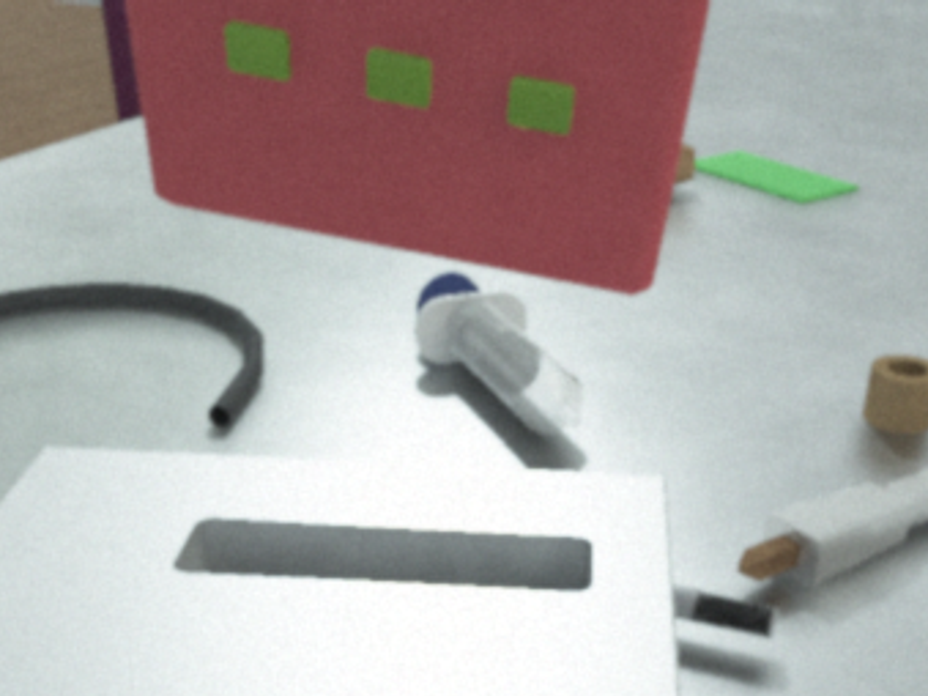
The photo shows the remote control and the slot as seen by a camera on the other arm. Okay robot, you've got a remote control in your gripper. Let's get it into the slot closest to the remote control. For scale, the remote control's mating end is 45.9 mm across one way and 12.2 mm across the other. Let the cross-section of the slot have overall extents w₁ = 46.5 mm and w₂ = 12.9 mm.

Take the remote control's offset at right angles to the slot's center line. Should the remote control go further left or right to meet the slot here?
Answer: left

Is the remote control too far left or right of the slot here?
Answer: right

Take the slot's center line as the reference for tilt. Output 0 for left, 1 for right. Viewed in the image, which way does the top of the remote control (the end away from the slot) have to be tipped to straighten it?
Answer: 0

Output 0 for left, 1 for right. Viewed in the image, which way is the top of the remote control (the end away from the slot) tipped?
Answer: 1

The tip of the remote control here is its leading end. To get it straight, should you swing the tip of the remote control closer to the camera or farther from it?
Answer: closer

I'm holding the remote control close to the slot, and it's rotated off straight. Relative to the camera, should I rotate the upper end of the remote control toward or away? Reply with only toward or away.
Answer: away

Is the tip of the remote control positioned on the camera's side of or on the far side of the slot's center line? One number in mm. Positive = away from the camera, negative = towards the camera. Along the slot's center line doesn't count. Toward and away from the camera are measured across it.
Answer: -5.9

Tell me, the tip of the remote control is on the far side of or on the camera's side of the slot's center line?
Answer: Camera's side

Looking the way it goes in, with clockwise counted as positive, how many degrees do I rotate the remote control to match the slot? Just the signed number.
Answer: -6.5

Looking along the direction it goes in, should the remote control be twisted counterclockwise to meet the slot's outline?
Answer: Yes.
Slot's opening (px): (388, 553)
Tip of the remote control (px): (413, 221)
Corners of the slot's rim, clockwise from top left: (198, 516), (594, 536), (593, 594), (167, 572)
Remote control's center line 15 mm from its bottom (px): (417, 64)

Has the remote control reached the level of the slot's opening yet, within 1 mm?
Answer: No
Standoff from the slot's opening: 38.8 mm
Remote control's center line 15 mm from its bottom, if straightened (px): (409, 44)
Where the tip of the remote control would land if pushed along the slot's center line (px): (422, 580)
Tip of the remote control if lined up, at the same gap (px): (373, 202)
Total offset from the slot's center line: 7.0 mm
